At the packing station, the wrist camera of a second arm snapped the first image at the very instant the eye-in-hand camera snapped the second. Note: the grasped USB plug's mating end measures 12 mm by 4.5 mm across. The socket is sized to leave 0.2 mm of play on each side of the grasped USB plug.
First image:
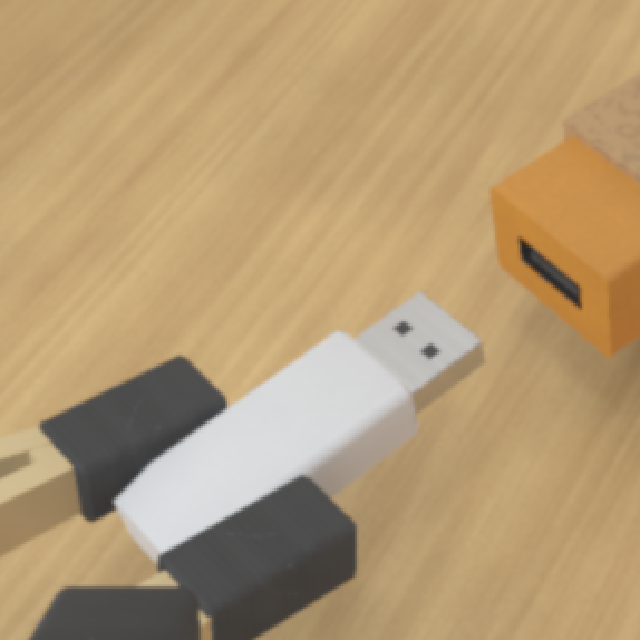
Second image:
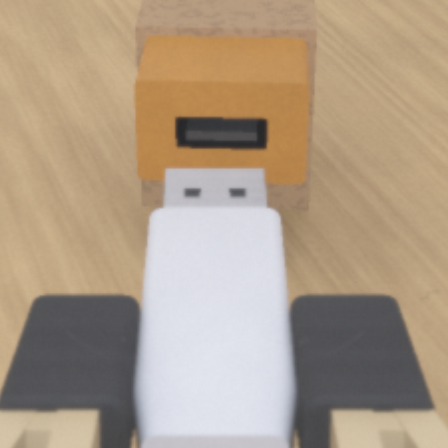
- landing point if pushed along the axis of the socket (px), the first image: [548, 261]
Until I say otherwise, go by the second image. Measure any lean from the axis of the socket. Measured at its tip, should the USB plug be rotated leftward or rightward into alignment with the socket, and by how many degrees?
Rightward, 3°
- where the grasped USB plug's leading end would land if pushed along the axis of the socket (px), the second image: [220, 120]
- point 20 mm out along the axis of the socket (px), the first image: [429, 354]
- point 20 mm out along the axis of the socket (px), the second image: [214, 216]
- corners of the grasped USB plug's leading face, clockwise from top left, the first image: [420, 289], [483, 340], [486, 363], [424, 312]
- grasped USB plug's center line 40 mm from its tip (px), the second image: [215, 418]
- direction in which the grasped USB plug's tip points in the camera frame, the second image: [0.00, -0.46, 0.89]
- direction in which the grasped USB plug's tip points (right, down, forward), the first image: [0.74, -0.55, 0.38]
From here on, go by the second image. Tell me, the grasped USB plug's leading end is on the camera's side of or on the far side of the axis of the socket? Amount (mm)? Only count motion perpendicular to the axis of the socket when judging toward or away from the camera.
camera's side, 2.0 mm
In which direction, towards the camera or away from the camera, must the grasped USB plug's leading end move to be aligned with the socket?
away
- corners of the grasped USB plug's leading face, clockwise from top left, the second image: [165, 167], [264, 167], [263, 198], [166, 198]
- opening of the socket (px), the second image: [221, 133]
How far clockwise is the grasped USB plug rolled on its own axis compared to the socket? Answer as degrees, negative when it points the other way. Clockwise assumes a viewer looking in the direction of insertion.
0
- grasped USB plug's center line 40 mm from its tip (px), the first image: [194, 516]
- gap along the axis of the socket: 15.8 mm
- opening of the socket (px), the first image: [549, 272]
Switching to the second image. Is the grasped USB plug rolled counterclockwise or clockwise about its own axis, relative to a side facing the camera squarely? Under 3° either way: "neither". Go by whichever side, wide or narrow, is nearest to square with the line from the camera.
neither
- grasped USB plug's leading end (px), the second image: [215, 183]
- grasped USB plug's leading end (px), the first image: [453, 326]
